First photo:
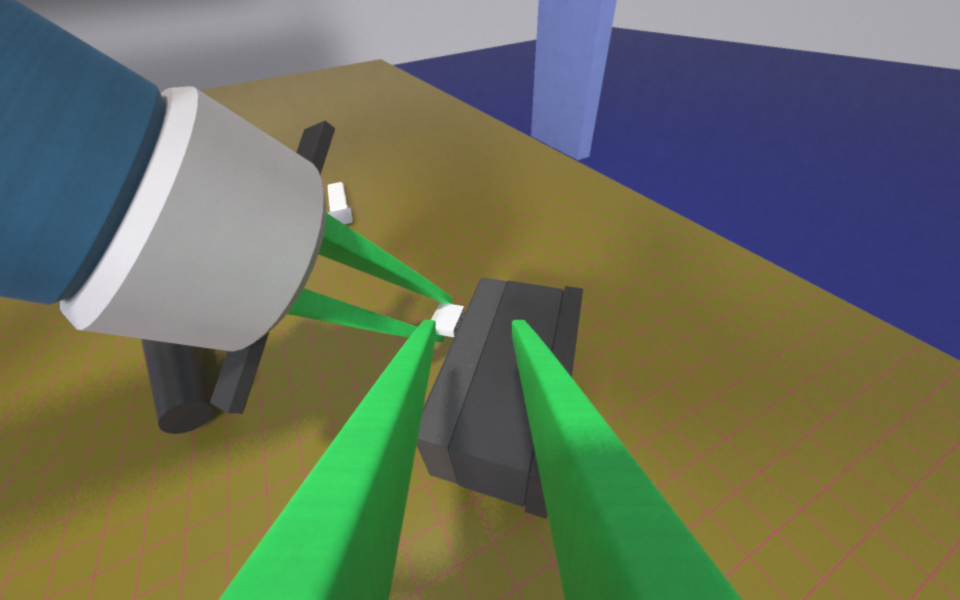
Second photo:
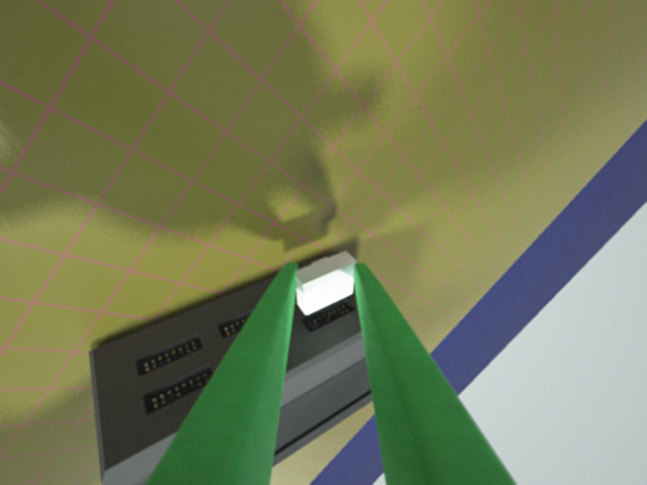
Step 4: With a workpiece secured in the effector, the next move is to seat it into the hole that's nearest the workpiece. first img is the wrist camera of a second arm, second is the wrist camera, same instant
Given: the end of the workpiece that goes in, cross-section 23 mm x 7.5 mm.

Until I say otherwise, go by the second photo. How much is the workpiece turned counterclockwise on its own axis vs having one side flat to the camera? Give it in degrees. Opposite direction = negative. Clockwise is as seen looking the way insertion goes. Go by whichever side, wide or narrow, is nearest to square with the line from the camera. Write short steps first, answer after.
Across its leading end, its midline runs from (301, 309) to (347, 287)
Square to the camera, that would run from (298, 298) to (352, 298)
So it's rolled about 32° counterclockwise
Final answer: 32
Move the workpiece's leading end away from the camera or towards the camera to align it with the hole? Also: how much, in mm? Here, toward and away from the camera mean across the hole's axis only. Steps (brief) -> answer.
The second photo: leading end at (325, 298), hole at (328, 314)
The first photo: leading end at (459, 321), hole at (469, 320)
Let g be the gap along the axis, d the offset away from the second photo's camera, and s the offset to the right in the second photo
s ≈ -1.7 mm
In the second photo it looks 6.7 mm out along the axis: 0.62 g + 0.79 d + 0.01 s = 6.7
In the first photo it looks 6.8 mm out along the axis: 0.97 g - 0.25 d - 0.02 s = 6.8
Solving: g = 7.6 mm, d = 2.5 mm
Final answer: 2.5 mm towards
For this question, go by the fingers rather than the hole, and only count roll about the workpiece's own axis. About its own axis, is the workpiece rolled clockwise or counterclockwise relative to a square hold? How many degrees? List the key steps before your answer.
Across its leading end, its midline runs from (301, 309) to (347, 287)
Square in the fingers, that would run from (298, 298) to (352, 298)
So it's rolled about 32° counterclockwise
Final answer: 32° counterclockwise
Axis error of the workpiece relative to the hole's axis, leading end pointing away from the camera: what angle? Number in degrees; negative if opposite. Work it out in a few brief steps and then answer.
If it were straight, the workpiece would be seen about 41° from end-on
It's seen about 42° from end-on
Its rear end leans 42 - 41 = 1° away from the camera, so its leading end points towards the camera
Final answer: -1
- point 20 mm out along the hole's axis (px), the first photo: (441, 315)
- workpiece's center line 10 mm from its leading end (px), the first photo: (445, 319)
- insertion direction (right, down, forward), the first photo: [0.95, 0.17, -0.26]
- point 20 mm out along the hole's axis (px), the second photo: (330, 282)
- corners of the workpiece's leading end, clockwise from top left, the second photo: (297, 303), (343, 282), (353, 293), (305, 315)
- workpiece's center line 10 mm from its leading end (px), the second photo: (325, 281)
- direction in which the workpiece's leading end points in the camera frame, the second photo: [0.00, 0.79, 0.62]
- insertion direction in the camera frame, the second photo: [-0.02, 0.77, 0.64]
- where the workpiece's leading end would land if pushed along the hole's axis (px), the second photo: (325, 309)
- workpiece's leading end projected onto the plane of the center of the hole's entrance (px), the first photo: (469, 323)
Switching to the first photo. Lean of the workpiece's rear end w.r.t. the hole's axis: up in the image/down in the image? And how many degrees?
1° down
